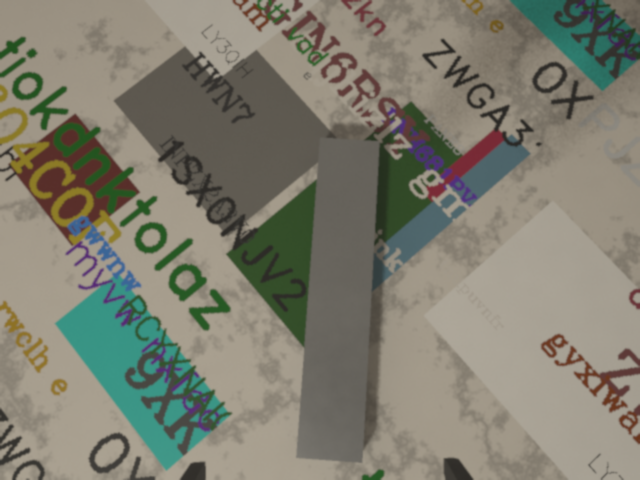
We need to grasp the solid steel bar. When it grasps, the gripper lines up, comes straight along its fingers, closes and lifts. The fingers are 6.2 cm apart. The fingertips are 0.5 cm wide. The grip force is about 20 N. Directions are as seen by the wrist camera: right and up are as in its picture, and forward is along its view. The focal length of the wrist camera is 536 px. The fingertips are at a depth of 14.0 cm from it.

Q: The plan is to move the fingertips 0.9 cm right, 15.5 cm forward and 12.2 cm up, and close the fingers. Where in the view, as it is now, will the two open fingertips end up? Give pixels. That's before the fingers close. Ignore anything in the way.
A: (282, 126) and (395, 124)

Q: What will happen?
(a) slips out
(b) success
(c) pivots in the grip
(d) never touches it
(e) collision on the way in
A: d

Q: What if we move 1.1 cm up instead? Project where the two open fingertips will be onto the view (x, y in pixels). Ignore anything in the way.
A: (205, 427) and (443, 424)

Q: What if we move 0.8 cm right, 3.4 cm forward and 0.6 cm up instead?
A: (252, 405) and (443, 402)
